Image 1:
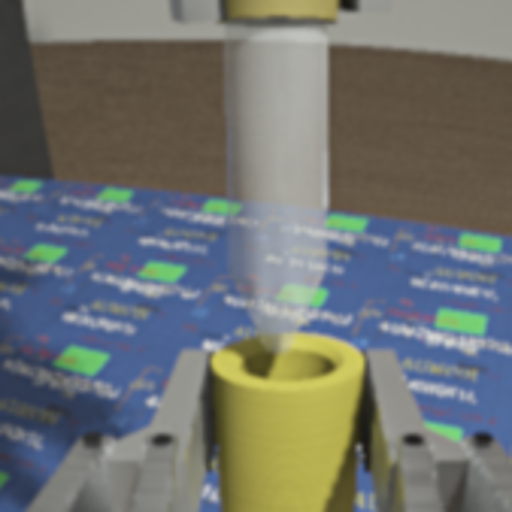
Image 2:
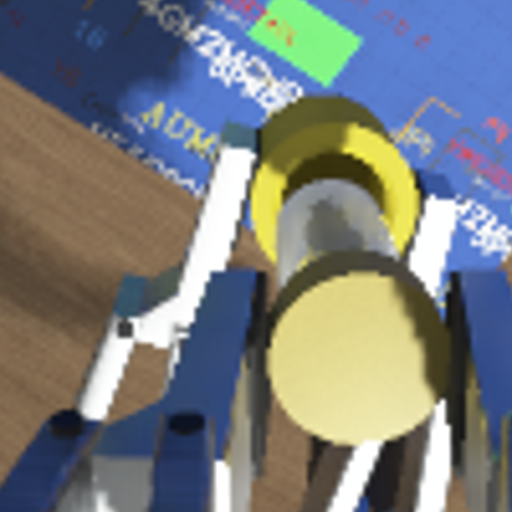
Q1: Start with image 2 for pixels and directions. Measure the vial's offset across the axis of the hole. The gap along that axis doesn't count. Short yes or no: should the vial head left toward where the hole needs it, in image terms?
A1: No
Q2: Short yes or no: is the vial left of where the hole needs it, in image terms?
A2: Yes
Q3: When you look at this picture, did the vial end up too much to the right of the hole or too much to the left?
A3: left
